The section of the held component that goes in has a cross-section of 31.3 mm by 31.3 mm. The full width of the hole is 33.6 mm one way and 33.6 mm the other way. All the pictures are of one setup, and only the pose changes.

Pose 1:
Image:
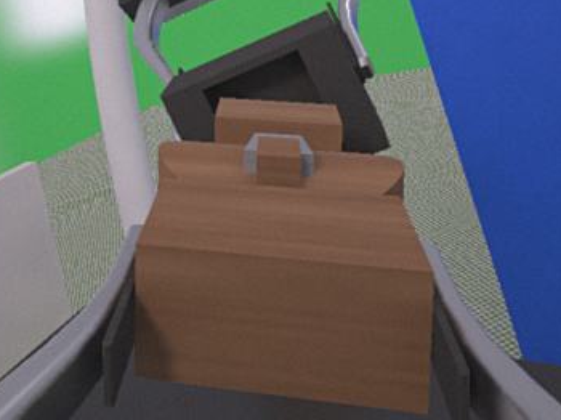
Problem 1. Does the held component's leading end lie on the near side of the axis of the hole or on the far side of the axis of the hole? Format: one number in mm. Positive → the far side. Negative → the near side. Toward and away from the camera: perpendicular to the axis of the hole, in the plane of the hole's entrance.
+2.1
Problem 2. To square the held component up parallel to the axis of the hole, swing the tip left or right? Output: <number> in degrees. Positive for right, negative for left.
+3
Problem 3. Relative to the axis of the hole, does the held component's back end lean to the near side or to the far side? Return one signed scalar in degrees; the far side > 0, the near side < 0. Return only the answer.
-1
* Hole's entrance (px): (272, 118)
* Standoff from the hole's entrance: 19.3 mm

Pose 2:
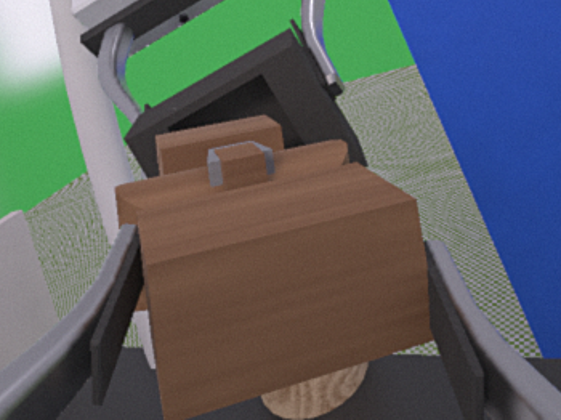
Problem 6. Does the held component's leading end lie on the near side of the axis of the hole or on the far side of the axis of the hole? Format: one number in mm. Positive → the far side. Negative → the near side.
+4.7
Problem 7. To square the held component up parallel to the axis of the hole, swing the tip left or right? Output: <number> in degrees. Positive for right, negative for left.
+17
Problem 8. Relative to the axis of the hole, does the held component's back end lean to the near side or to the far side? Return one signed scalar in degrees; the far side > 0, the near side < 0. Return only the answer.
-13
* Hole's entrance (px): (242, 149)
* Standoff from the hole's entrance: 12.7 mm
